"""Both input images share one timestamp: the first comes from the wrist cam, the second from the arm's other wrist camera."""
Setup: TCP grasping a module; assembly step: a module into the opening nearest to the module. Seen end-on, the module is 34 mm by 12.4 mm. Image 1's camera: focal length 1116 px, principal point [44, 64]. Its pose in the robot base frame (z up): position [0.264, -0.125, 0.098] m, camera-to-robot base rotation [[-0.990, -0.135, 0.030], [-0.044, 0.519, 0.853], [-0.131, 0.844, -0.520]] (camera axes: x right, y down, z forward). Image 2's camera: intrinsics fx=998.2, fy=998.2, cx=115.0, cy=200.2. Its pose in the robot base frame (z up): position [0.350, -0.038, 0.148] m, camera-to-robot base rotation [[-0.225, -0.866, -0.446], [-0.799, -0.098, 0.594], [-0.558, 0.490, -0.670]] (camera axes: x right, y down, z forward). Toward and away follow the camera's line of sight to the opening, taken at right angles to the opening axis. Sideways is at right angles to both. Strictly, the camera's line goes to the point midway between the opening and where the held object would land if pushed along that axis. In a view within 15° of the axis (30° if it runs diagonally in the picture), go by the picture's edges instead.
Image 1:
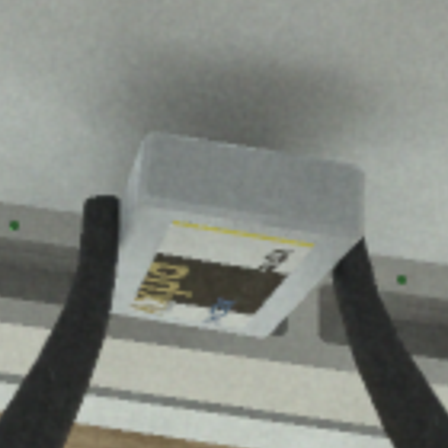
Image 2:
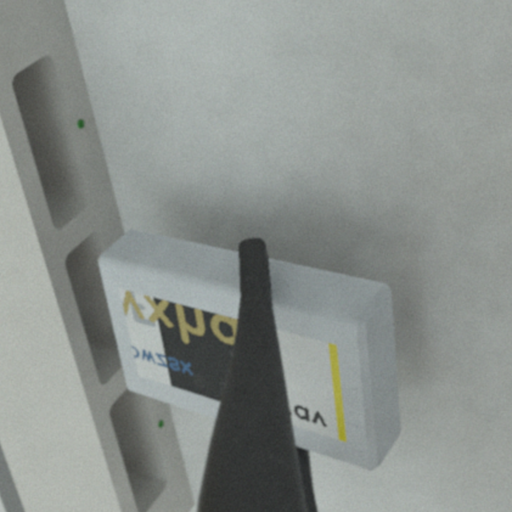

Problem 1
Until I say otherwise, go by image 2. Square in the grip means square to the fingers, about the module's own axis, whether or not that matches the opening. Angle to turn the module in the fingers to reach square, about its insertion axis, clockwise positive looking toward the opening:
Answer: -1.5°
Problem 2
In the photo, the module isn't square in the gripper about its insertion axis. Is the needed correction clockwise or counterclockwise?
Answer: Counterclockwise
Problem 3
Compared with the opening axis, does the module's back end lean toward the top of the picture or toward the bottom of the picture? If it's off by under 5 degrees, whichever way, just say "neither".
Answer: neither
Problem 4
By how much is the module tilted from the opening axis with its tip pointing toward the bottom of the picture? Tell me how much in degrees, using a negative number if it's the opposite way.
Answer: -3.2
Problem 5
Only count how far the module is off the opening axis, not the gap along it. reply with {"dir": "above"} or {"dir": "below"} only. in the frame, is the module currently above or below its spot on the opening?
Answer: {"dir": "above"}
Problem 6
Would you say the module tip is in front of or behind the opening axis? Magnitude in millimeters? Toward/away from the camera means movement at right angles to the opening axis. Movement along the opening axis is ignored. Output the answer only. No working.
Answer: in front, 8 mm
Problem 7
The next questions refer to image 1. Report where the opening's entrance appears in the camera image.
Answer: [204, 295]
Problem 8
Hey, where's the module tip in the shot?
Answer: [183, 294]
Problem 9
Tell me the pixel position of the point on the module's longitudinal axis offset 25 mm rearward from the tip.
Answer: [210, 251]
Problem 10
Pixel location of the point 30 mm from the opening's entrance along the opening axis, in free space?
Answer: [231, 238]
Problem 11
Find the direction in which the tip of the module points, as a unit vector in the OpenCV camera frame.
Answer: [-0.08, 0.48, 0.87]
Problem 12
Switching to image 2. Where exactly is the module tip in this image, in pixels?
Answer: [127, 310]
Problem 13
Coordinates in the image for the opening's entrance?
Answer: [100, 308]
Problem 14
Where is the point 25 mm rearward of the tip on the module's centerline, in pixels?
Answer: [230, 338]
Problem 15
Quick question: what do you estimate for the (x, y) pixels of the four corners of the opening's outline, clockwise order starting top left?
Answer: [63, 258], [98, 226], [133, 354], [101, 388]
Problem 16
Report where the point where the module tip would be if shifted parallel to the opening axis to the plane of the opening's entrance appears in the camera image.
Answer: [79, 300]
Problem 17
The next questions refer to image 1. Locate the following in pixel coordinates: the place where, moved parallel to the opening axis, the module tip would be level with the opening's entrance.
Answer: [173, 316]
